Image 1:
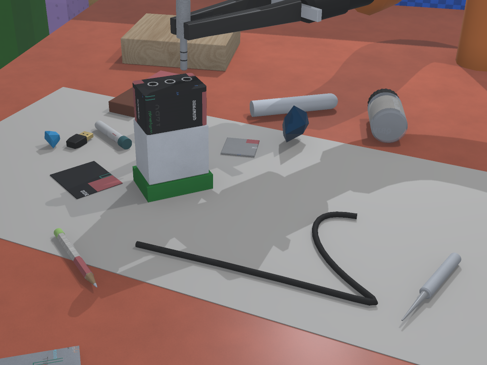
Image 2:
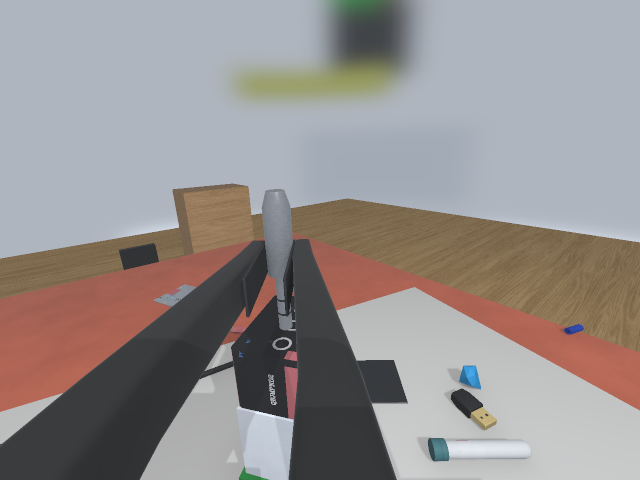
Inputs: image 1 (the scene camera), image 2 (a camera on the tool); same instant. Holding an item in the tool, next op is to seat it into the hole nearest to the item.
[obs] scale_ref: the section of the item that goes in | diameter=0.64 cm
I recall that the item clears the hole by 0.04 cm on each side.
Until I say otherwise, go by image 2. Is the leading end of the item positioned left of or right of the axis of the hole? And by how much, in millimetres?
Right, 2.5 mm
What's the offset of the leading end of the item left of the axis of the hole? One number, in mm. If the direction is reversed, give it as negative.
-2.5
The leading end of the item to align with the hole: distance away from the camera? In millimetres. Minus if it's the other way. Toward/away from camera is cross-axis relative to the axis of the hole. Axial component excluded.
-0.9
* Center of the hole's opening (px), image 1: (186, 79)
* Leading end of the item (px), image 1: (183, 69)
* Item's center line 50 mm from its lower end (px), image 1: (183, 14)
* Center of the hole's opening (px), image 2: (282, 343)
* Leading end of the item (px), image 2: (286, 327)
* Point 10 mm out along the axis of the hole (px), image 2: (280, 326)
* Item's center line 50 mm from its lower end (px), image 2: (278, 231)
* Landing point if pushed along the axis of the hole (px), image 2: (287, 341)
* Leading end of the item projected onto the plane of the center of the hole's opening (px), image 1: (184, 78)
